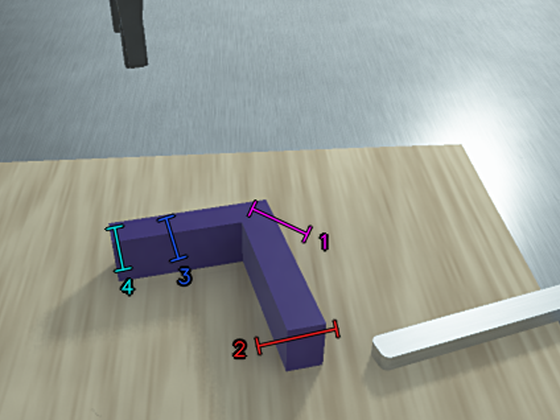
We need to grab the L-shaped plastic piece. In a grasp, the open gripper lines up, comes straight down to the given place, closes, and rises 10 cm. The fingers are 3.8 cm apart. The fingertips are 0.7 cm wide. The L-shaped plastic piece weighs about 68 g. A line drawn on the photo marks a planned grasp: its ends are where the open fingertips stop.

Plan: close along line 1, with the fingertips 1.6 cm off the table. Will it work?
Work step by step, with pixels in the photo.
Open fingertips: (252, 208) and (307, 234)
Way in: clear.
The fingers overlap it by 1.0 cm from their tips.
They meet a corner or a slope.
That's too steep for friction to hold.
Answer: No.
